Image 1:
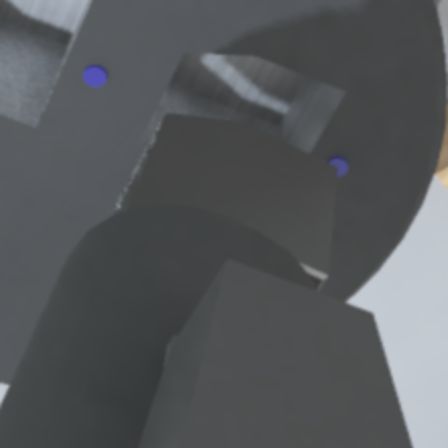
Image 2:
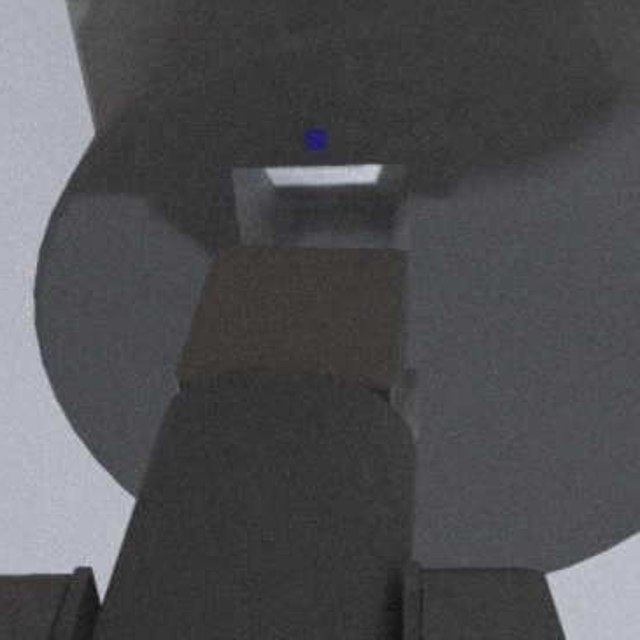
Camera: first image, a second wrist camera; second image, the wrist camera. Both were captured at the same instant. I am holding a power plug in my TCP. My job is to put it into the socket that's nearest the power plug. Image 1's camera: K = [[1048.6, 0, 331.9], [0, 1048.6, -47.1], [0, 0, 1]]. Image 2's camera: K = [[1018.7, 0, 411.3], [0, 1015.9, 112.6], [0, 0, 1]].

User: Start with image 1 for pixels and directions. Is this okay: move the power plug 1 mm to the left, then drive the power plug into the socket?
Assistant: No. That move goes the wrong way. Swing the power plug's rear end 5° to the right and 5° away from the viewer, pivoting on its leading end. Shift the power plug 1 mm to the right. Then guide it straight in.
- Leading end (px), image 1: [219, 196]
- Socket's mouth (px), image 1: [236, 127]
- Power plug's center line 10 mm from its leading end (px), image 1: [197, 277]
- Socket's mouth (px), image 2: [325, 234]
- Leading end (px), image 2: [318, 308]
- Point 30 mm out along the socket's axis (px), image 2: [279, 510]
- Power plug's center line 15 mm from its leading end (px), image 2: [288, 465]
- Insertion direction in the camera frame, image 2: [0.02, -0.48, 0.88]
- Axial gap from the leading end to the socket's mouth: 9 mm
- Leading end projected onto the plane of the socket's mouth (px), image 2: [329, 241]
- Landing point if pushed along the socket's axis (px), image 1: [227, 127]
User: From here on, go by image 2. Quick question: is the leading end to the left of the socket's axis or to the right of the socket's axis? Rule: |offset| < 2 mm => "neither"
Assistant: neither
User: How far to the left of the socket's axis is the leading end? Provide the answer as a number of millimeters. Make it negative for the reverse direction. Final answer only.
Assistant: 0
